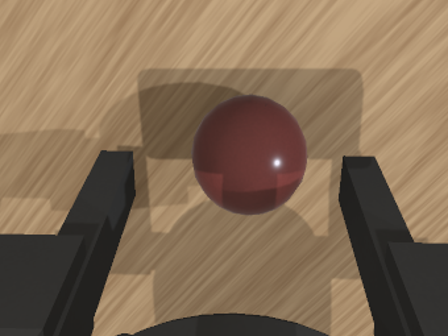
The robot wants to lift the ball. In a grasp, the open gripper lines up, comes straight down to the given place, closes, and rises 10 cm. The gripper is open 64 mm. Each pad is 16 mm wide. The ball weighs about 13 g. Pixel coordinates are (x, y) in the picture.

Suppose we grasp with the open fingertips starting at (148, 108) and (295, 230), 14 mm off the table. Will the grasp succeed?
Yes.
